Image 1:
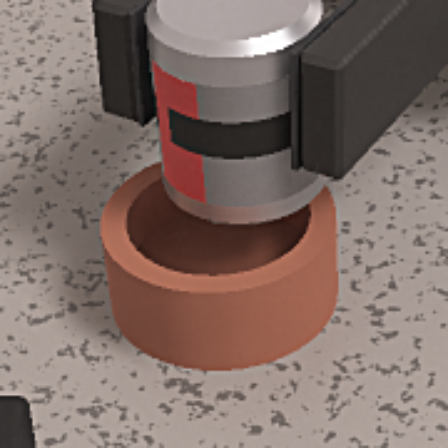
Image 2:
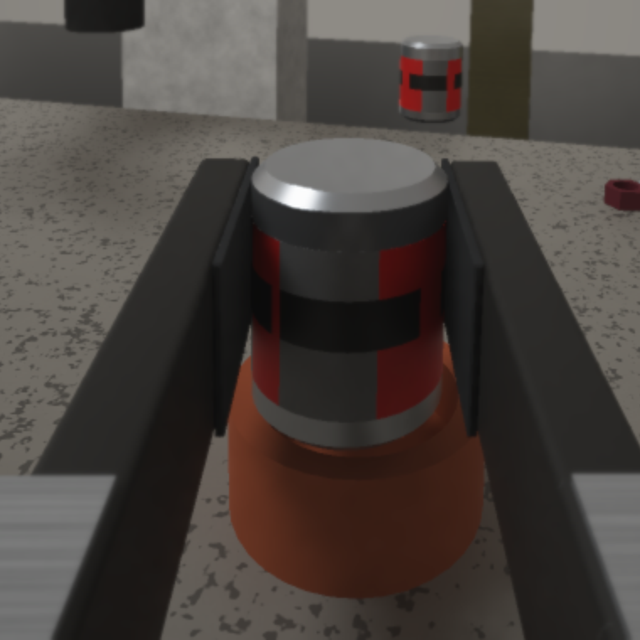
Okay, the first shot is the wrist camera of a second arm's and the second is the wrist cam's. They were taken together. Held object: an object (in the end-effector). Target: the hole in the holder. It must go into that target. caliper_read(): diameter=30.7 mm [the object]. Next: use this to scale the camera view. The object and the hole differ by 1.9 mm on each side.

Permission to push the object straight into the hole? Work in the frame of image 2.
No. Shift the object 1.8 mm right and 7.4 mm farther from the camera. Then guide it straight in.
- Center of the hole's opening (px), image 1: (218, 216)
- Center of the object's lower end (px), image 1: (245, 181)
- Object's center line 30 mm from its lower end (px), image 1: (236, 44)
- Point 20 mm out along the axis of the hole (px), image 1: (210, 127)
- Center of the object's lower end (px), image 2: (346, 393)
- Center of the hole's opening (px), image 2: (358, 387)
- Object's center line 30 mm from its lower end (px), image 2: (349, 215)
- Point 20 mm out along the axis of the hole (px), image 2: (359, 276)
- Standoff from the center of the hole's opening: 3.7 mm
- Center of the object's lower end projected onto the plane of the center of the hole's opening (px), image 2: (346, 415)
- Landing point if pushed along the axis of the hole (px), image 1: (246, 197)
